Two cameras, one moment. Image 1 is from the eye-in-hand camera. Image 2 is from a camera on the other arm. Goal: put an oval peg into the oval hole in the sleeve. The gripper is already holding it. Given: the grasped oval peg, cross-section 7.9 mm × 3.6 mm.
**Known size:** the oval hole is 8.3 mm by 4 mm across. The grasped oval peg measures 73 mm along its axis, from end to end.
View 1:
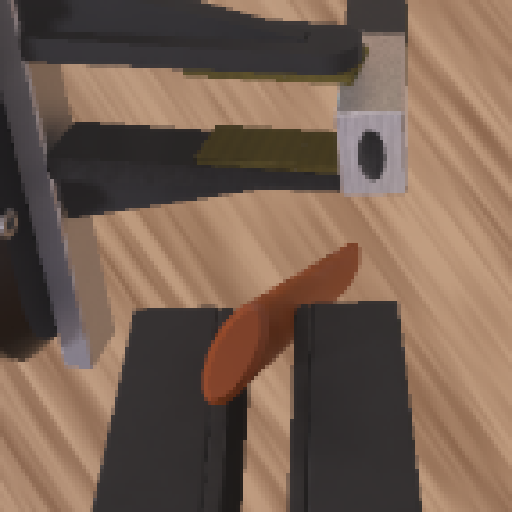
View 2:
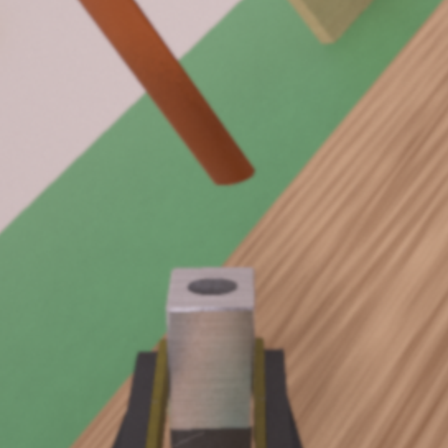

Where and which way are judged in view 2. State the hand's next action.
Swing the oval peg's tail end 32° right, pivoting on its tip. Twist it 27° counterclockwise, as seen from its tail end. Shift the oval peg 3 mm left and 3 mm to the far side. Then push it straight in.

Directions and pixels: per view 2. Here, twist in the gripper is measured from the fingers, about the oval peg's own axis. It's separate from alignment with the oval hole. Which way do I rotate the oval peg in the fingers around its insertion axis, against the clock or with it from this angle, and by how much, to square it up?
Against the clock, 29°

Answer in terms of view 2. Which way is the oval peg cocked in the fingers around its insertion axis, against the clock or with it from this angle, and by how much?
With the clock, 29°

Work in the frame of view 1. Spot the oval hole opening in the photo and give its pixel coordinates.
[371, 155]

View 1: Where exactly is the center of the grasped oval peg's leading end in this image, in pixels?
[342, 270]

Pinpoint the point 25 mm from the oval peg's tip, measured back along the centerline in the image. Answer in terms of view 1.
[318, 289]

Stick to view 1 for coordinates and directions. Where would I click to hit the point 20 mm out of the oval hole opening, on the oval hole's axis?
[367, 236]

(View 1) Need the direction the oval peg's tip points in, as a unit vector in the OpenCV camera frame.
[0.12, 0.00, 0.99]

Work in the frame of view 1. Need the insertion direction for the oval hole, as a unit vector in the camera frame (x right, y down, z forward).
[0.06, -0.52, 0.85]

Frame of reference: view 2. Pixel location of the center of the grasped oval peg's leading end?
[235, 178]

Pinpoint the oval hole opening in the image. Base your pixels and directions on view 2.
[212, 286]

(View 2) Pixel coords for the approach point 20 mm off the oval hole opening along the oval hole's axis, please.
[212, 180]

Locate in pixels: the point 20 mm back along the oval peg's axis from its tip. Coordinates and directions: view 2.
[159, 73]

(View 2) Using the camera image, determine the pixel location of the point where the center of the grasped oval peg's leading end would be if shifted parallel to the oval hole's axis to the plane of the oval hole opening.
[234, 301]

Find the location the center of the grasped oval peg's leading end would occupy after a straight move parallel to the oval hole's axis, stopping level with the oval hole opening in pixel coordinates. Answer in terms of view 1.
[350, 177]

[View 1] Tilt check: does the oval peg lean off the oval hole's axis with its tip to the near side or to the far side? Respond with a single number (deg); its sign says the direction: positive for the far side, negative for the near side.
+32

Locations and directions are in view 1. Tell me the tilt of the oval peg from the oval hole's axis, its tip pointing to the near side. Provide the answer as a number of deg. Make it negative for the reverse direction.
-32

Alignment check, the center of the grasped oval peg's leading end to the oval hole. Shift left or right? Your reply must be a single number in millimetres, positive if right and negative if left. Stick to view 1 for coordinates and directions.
+3

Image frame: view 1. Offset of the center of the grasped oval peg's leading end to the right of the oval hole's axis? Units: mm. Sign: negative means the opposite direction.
-3
